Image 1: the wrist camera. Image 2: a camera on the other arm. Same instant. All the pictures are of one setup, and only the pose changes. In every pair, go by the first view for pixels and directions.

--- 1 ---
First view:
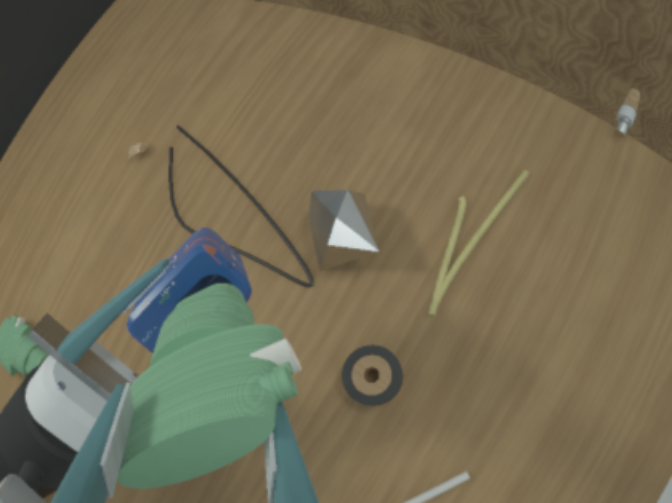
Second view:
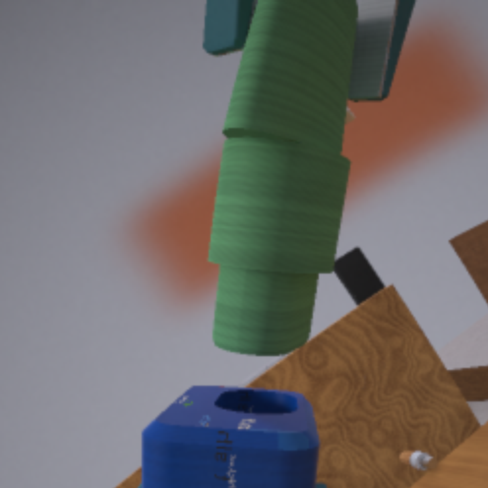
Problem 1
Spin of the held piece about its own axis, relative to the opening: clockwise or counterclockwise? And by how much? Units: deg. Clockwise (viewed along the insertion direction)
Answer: 17° clockwise
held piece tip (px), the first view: (208,309)
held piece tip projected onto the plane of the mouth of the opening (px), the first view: (208,299)

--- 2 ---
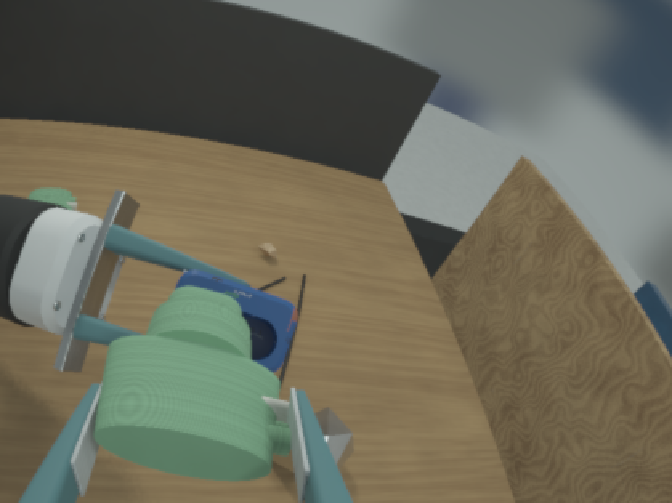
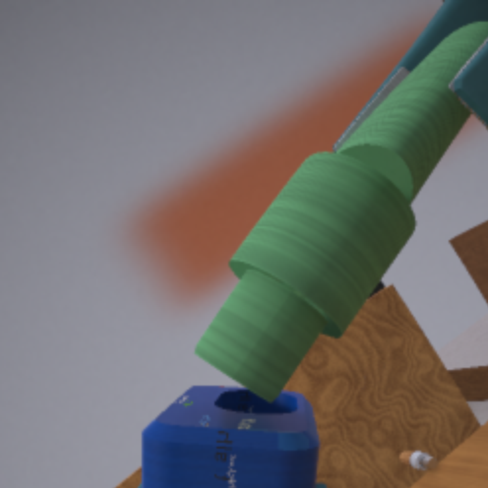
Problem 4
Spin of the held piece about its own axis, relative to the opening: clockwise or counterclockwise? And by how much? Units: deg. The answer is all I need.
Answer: 3° counterclockwise
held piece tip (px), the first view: (204,309)
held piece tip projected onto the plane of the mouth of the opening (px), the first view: (205,310)

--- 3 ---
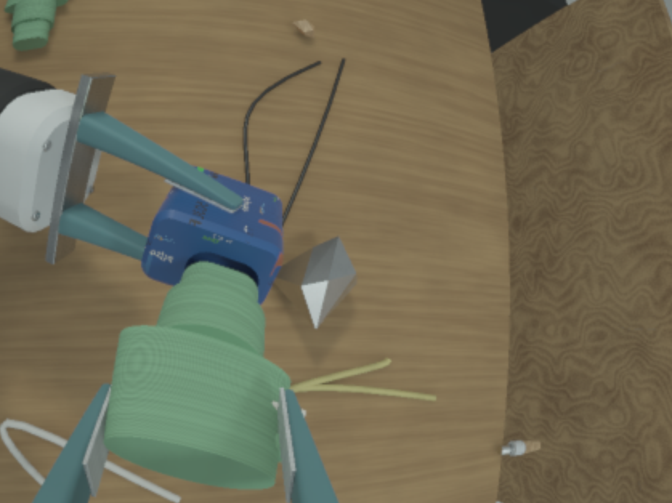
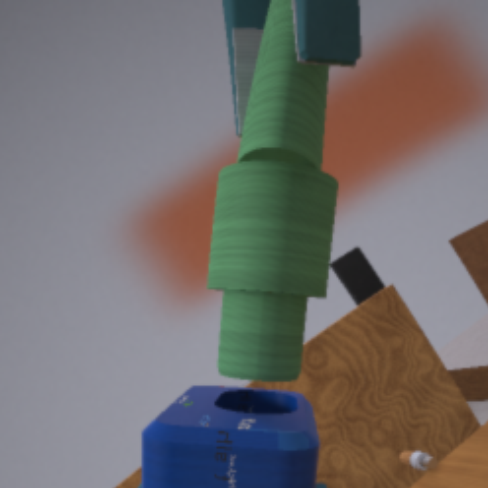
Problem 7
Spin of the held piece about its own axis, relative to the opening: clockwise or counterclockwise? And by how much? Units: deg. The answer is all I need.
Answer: 0°
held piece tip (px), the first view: (220,285)
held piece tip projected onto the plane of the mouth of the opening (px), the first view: (221,277)

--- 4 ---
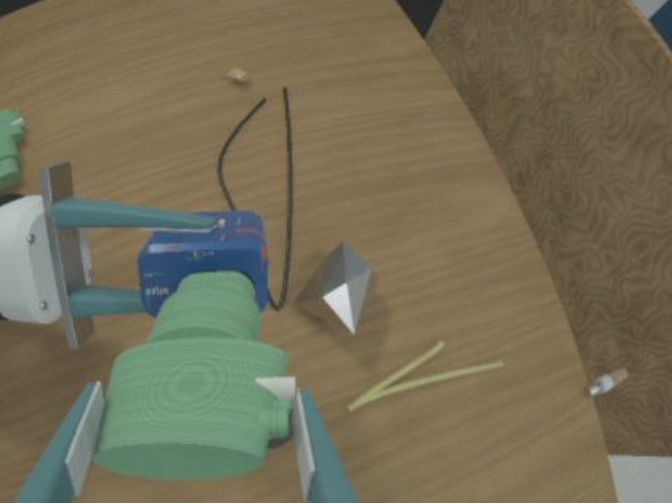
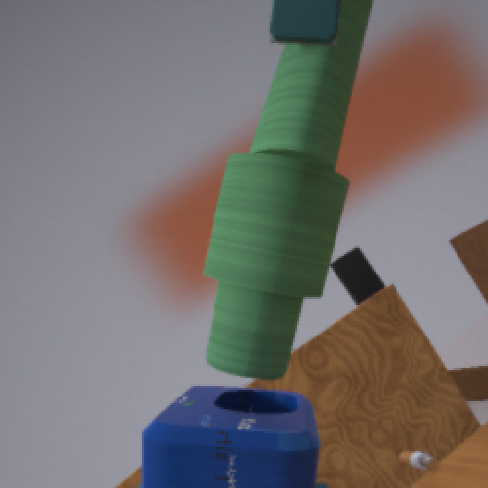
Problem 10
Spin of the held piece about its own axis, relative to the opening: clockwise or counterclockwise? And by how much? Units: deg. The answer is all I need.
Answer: 5° counterclockwise
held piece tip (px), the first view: (216,291)
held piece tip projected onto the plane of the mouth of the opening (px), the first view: (217,283)

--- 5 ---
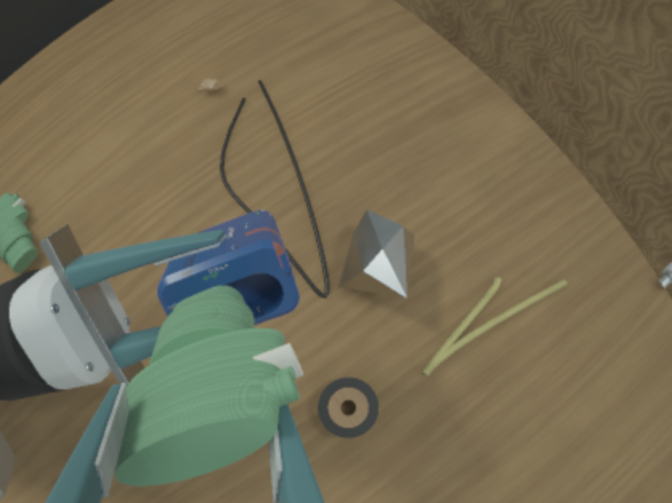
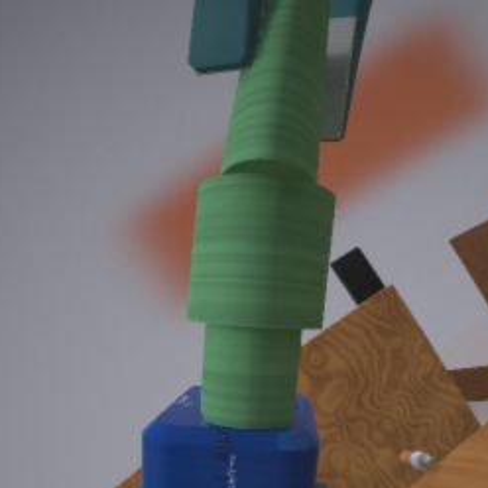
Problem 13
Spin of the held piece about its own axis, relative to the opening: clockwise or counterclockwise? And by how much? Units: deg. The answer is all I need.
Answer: 2° counterclockwise
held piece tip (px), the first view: (208,310)
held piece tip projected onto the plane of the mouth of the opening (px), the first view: (208,310)
